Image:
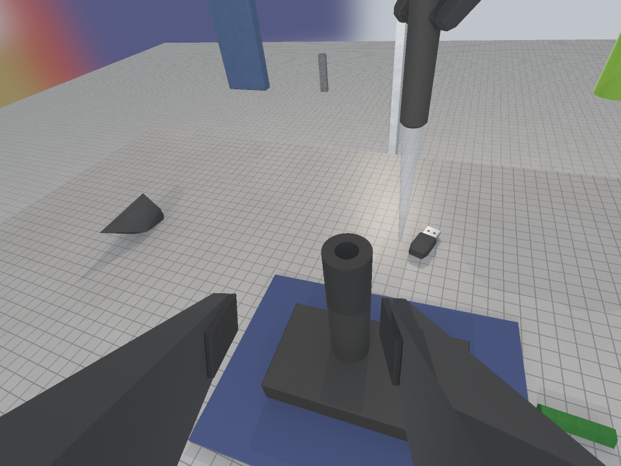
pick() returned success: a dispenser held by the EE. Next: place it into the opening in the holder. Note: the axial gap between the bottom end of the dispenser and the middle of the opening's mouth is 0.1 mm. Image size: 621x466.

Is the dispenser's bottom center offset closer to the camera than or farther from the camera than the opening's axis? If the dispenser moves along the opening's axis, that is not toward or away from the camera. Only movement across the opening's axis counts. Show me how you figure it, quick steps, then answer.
Bottom at (400, 240), opening at (346, 250)
Gap along the axis ≈ 0.1 mm
Pushed straight in, it lands at (400, 240)
Its miss has a component of 11.8 px farther from the camera
Scale that way ≈ 1.62 px/mm
Offset = 11.8 / 1.62 = 7.3 mm
So: farther
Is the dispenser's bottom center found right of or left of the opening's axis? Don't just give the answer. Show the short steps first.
Bottom at (400, 240), opening at (346, 250)
Gap along the axis ≈ 0.1 mm
Pushed straight in, it lands at (400, 240)
Its miss has a component of 53.0 px right
Scale that way ≈ 2.35 px/mm
Offset = 53.0 / 2.35 = 22.6 mm
So: right
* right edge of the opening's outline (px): (359, 251)
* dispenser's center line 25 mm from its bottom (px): (405, 193)
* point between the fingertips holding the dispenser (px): (418, 21)
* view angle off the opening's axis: 45°
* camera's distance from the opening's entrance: 14.3 cm
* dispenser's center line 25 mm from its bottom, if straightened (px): (405, 193)
